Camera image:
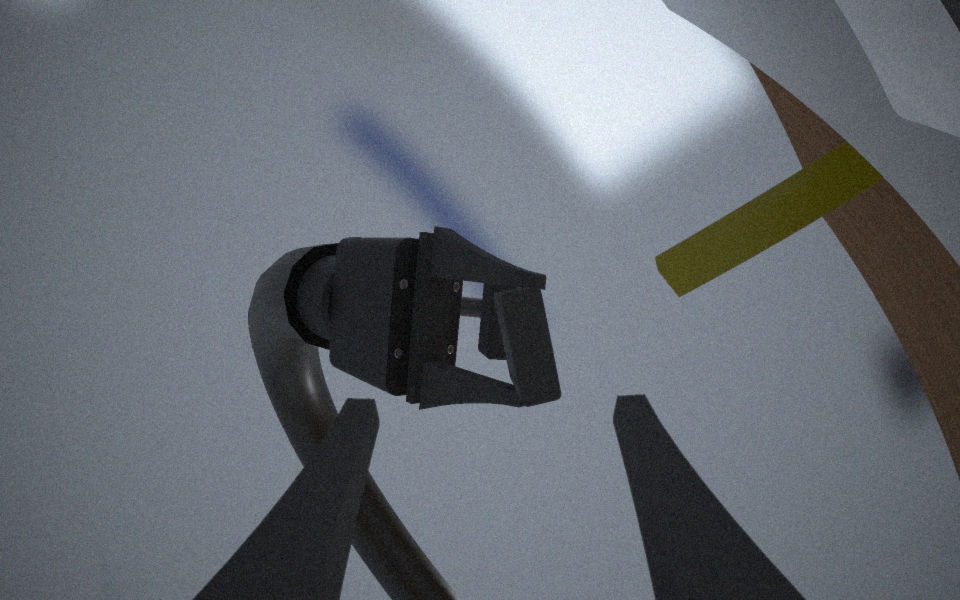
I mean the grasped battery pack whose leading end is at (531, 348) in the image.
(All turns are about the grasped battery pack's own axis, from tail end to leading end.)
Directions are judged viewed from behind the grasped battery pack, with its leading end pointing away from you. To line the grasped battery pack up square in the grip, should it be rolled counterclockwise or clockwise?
counterclockwise

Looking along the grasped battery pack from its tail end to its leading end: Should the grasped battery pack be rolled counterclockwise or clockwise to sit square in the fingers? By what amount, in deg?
counterclockwise, 17°

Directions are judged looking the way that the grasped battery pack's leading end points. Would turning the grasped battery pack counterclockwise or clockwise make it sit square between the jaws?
counterclockwise
